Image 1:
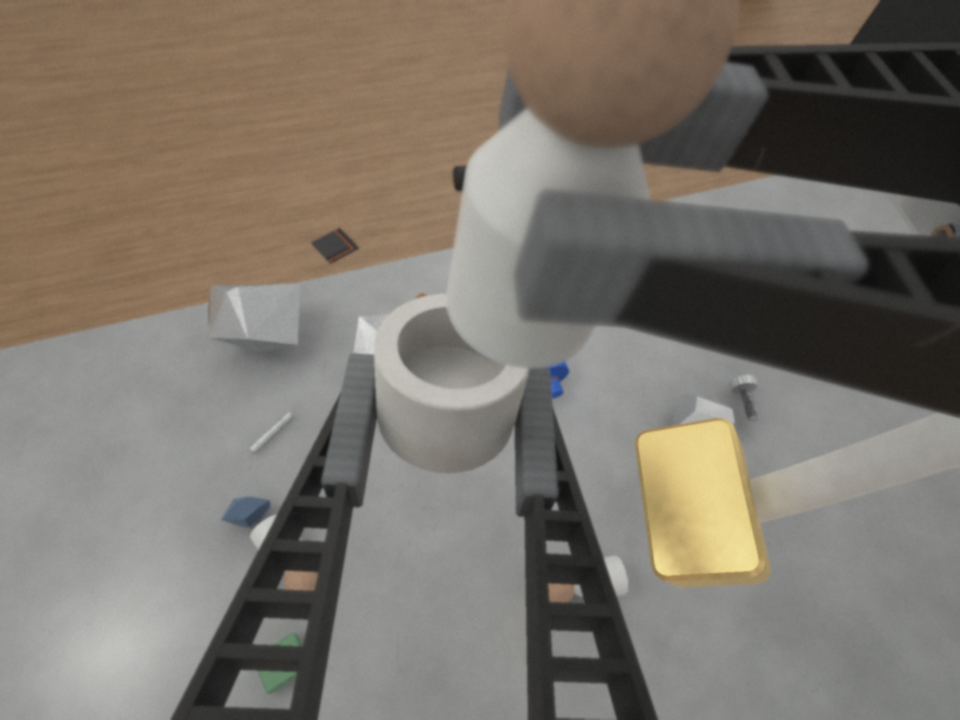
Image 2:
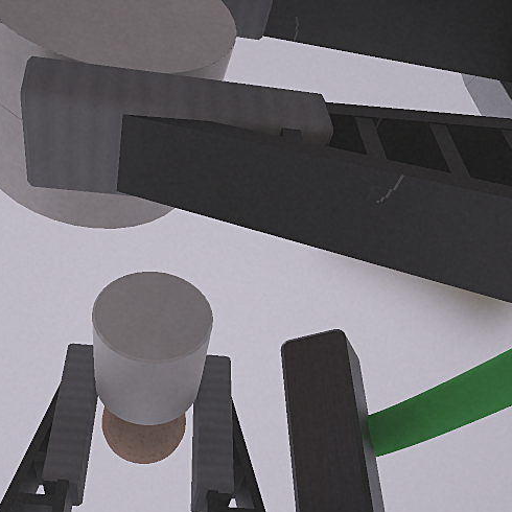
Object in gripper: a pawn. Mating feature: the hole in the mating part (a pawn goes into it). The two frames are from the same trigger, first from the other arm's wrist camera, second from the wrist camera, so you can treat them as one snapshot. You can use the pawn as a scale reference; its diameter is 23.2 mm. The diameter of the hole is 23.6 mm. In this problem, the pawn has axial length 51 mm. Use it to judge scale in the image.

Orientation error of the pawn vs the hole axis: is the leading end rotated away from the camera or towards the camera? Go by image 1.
Away

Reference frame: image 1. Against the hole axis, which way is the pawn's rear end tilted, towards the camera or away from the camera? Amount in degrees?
Towards, 8°

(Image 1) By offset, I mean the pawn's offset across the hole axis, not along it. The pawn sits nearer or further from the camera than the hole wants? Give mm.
Nearer, 14.5 mm.

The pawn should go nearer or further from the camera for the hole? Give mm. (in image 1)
Further, 14.5 mm.

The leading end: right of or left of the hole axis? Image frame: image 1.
Right

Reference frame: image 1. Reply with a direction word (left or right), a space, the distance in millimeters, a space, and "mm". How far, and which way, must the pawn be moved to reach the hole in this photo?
left 10.5 mm

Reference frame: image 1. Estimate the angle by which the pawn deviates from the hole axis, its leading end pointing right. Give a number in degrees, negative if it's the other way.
-3

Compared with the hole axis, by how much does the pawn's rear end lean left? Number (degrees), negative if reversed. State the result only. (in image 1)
-3
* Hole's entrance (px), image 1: (454,345)
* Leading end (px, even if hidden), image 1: (520,307)
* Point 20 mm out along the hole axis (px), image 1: (462,269)
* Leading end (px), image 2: (153,312)
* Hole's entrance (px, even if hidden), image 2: (89,155)
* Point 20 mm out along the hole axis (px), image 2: (77,244)
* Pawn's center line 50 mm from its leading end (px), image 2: (142,438)
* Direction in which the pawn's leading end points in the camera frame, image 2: [0.10, -0.62, -0.78]
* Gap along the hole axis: 0.0261 m
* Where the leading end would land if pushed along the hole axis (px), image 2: (186,210)
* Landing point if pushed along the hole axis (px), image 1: (497,408)

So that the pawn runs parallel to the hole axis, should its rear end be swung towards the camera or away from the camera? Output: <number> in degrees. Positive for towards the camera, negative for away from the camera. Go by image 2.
-2

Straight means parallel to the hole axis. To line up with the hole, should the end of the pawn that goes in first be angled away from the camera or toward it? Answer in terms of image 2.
toward

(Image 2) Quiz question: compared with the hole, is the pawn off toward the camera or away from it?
Toward it

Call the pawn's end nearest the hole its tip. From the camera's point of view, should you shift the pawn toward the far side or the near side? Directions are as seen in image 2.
The far side
